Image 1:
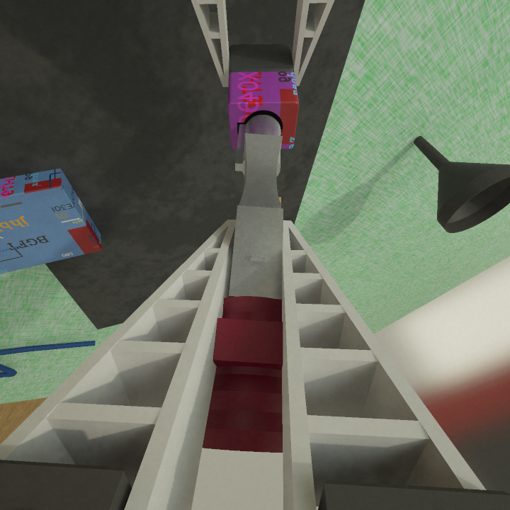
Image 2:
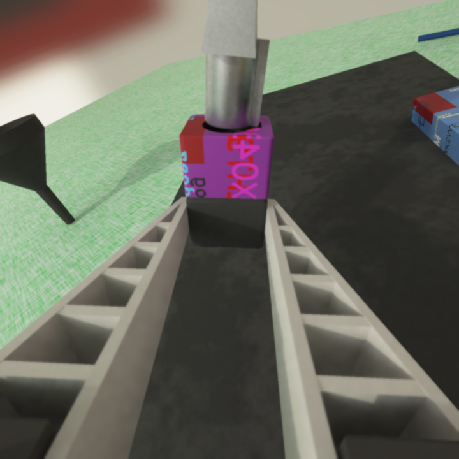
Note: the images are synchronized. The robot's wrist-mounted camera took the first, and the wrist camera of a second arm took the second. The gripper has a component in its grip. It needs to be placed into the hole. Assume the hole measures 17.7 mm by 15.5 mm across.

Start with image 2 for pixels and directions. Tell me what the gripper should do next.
Swing the component's rear end 4 degrees to the left, pivoting on its tip. Twist it 3 degrees anticlockwise, as seen from its rear end. Then guide it straight in.
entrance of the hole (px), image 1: (262, 128)
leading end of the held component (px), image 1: (262, 129)
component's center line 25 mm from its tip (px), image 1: (260, 177)
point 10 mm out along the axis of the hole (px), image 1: (263, 146)
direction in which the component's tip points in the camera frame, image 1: [0.05, -0.87, 0.50]
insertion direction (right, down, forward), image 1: [-0.02, -0.87, 0.49]
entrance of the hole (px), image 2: (228, 124)
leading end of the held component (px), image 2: (228, 121)
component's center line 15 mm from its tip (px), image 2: (231, 63)
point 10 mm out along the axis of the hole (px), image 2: (228, 87)
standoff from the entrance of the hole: 0.8 mm
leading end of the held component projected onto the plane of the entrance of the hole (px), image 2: (228, 124)
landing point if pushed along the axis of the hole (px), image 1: (262, 128)
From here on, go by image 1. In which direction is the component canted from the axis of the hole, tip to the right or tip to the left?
right
